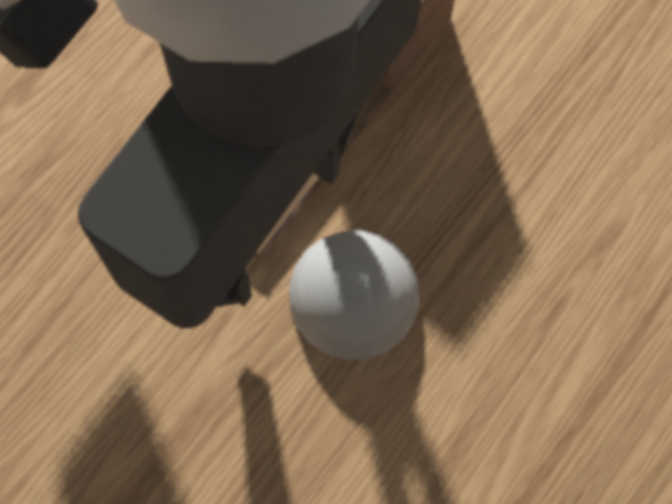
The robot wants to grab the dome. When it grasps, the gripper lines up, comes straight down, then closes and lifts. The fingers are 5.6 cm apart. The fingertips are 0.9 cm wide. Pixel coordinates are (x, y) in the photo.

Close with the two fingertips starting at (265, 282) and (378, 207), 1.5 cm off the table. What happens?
It slips out as the fingers close.
